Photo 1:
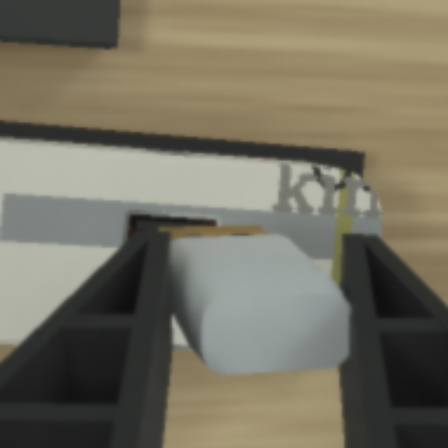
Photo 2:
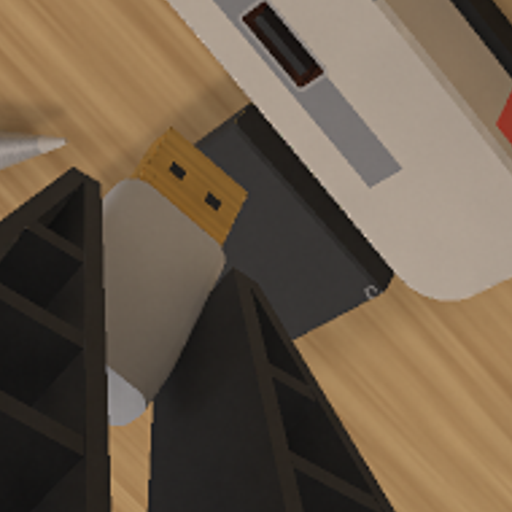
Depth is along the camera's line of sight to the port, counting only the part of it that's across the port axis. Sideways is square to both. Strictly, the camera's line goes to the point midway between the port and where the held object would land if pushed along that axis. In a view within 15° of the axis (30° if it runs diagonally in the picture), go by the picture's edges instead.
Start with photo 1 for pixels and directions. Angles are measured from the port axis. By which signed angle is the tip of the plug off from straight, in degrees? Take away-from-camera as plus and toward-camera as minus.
+3°

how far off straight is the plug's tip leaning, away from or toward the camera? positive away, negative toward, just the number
+3°

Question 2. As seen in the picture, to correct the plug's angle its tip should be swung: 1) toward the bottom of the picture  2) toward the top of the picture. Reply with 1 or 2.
1

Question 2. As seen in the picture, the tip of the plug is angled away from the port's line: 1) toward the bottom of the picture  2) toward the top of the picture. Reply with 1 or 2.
2

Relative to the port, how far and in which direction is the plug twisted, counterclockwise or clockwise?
It's twisted 6° counterclockwise.

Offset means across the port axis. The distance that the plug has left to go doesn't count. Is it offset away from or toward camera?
Toward

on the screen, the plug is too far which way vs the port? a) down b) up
b

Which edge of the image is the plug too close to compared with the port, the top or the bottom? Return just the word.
top

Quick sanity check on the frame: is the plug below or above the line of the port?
Above
